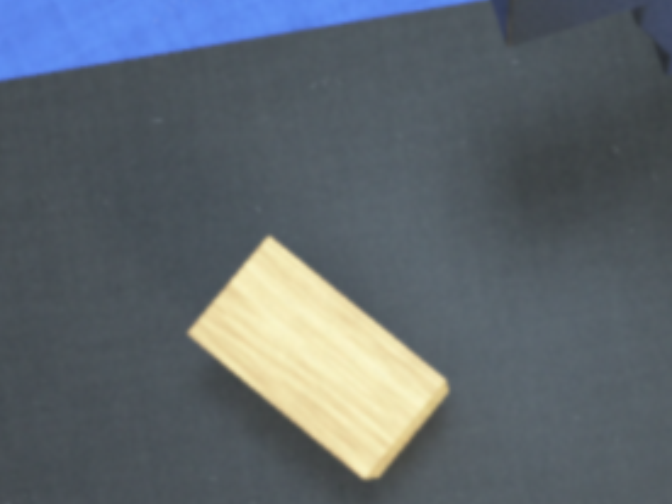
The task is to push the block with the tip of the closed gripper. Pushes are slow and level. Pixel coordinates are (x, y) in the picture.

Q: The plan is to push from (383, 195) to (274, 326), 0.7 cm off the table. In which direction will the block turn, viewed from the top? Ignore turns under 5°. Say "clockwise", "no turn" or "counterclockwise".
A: counterclockwise
